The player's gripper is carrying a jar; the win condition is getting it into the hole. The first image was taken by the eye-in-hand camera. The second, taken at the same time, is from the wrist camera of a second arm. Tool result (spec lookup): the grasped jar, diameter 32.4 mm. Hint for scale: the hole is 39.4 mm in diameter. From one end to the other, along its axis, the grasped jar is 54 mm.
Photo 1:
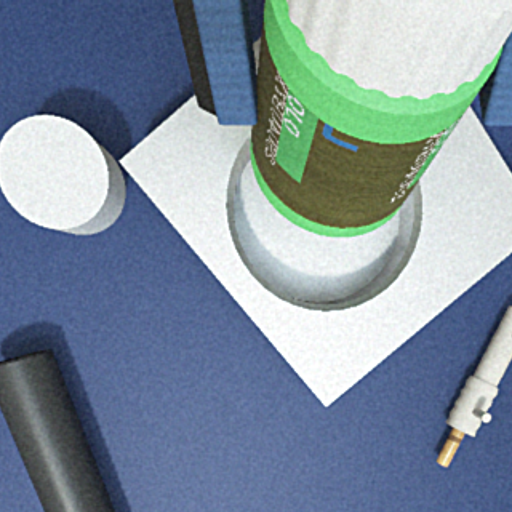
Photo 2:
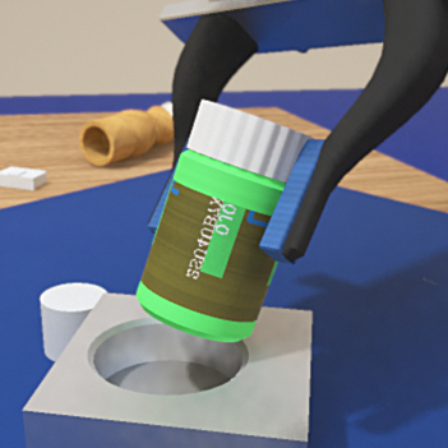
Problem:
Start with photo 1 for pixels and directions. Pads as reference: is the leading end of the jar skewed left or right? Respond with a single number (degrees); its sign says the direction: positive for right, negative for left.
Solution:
-11.8

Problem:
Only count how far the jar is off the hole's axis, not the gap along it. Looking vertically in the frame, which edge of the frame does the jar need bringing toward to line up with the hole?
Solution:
The bottom edge

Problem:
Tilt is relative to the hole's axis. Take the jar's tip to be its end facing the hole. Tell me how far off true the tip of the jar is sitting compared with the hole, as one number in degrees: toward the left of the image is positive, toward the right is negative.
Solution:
3.4°

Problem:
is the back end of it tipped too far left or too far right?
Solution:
right

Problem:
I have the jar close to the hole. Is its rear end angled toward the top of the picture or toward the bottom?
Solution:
Top

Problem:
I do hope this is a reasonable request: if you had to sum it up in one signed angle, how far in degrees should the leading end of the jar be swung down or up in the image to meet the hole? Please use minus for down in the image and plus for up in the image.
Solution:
+20.0°

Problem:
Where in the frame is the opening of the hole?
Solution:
(326, 210)

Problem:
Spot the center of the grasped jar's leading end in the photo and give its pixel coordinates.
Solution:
(331, 163)

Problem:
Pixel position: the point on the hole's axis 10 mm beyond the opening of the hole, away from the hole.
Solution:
(334, 205)

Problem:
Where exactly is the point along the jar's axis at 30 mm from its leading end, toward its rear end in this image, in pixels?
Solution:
(371, 54)

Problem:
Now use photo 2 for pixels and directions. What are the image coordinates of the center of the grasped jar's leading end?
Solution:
(192, 319)

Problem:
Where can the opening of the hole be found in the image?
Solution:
(168, 351)

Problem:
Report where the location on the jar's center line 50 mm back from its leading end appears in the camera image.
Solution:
(254, 137)

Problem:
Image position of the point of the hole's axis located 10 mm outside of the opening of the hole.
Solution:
(168, 317)

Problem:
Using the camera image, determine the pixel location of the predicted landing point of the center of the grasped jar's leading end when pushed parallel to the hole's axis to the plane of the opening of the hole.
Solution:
(191, 342)

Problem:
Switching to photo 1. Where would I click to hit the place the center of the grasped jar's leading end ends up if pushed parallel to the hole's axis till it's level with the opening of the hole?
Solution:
(326, 169)

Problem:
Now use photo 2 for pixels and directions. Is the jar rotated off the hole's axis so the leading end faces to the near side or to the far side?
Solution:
near side

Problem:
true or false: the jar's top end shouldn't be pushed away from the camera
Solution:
true
